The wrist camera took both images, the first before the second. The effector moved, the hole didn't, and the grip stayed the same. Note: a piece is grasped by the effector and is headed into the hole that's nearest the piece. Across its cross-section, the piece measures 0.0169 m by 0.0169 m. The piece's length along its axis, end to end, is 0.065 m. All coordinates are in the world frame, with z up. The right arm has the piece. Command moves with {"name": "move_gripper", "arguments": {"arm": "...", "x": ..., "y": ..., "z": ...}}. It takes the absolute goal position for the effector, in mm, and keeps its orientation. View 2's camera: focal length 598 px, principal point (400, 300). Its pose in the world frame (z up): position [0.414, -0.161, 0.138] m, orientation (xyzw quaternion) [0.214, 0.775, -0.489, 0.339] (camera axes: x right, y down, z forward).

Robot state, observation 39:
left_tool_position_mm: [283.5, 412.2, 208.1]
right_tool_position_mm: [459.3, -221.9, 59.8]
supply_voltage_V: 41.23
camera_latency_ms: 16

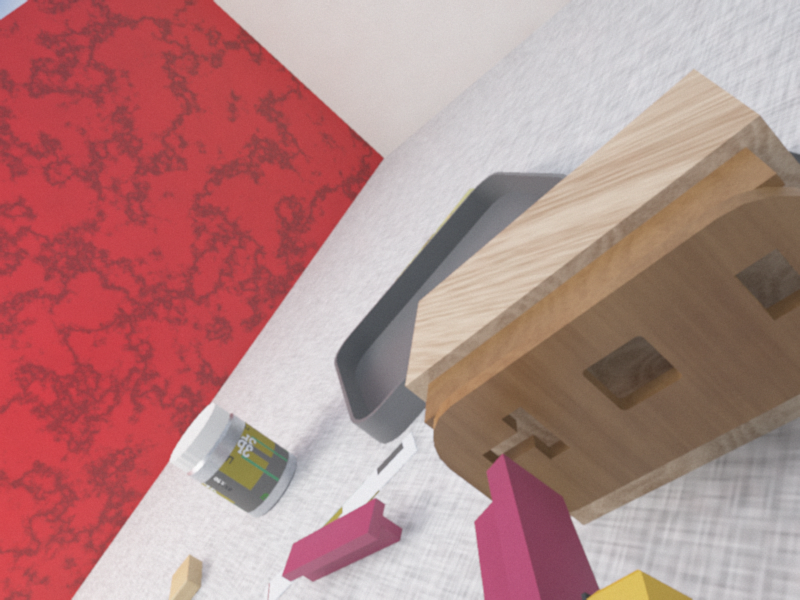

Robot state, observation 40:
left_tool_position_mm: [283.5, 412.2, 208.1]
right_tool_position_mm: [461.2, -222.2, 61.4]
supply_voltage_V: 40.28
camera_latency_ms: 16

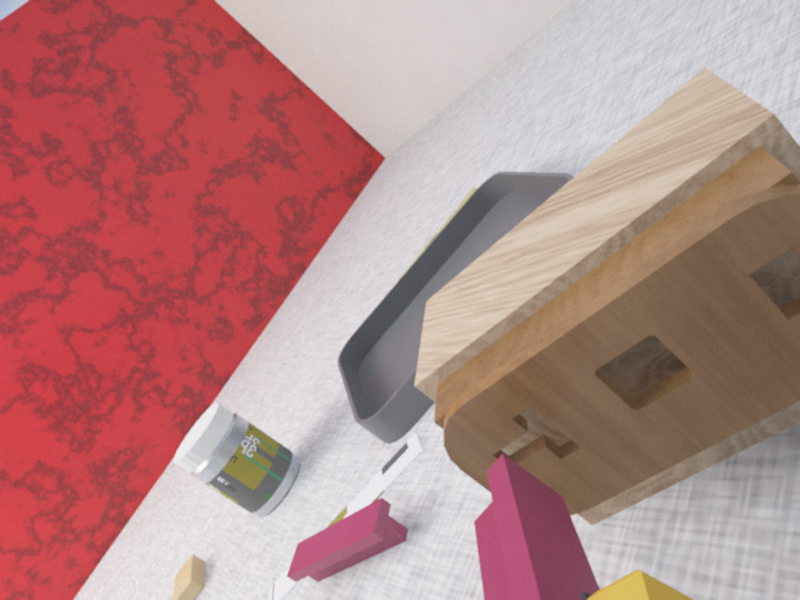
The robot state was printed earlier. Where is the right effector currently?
[461.2, -222.2, 61.4]
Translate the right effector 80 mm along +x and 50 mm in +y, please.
{"name": "move_gripper", "arguments": {"arm": "right", "x": 541.2, "y": -172.2, "z": 61.4}}
